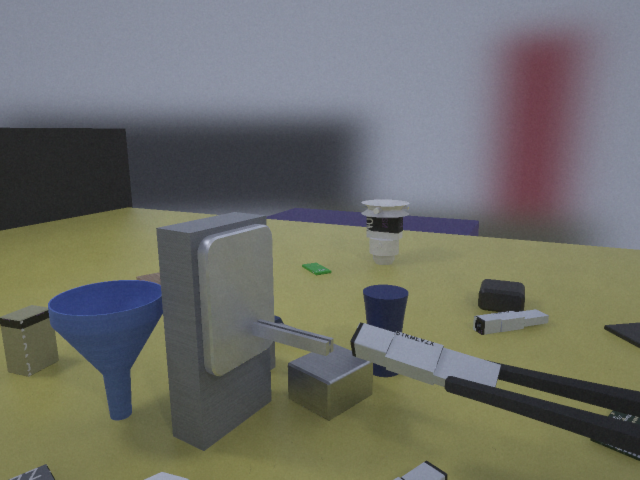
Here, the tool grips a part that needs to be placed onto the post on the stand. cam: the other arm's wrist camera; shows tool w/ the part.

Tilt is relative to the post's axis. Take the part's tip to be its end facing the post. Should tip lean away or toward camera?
away
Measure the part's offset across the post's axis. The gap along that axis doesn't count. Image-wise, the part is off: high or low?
High
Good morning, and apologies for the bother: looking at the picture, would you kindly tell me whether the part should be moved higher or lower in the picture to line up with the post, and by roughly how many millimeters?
Lower, by 7 mm
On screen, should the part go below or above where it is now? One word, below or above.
below
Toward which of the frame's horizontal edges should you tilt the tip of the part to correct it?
Toward the bottom edge
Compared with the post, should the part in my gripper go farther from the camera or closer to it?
It should go farther from the camera.
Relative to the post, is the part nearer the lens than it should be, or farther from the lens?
Nearer
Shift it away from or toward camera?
Away
